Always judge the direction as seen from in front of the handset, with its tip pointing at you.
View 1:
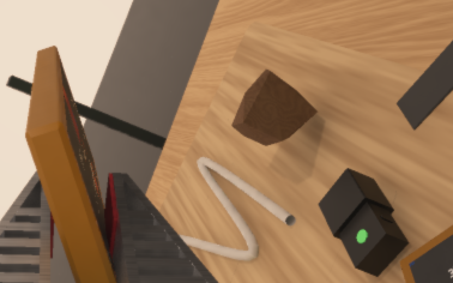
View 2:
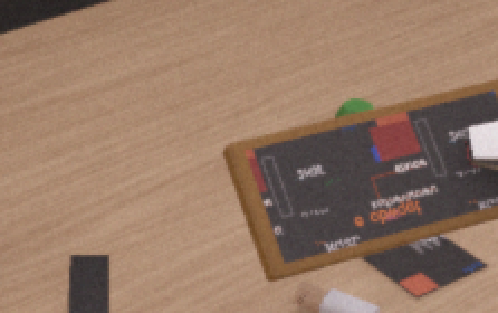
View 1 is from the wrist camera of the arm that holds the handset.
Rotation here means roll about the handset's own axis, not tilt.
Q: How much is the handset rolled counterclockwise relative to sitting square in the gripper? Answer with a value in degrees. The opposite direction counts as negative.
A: -20
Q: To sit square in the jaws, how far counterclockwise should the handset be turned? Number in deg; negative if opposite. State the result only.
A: 20
